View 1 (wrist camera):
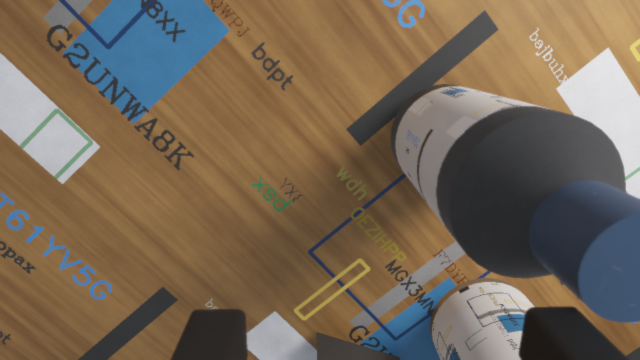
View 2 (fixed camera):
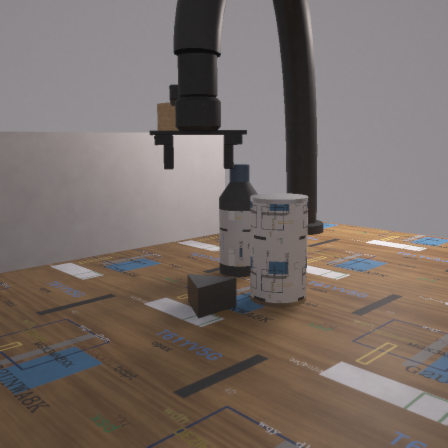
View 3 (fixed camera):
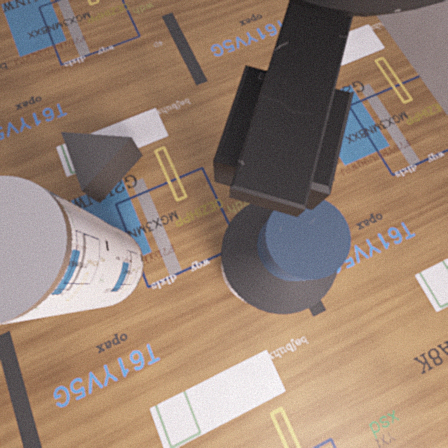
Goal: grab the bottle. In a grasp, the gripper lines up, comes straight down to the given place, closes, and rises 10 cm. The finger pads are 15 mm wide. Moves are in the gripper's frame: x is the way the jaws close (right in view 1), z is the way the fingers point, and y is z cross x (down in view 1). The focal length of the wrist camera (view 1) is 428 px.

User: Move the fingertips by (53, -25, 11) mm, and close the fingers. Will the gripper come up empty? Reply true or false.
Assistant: false
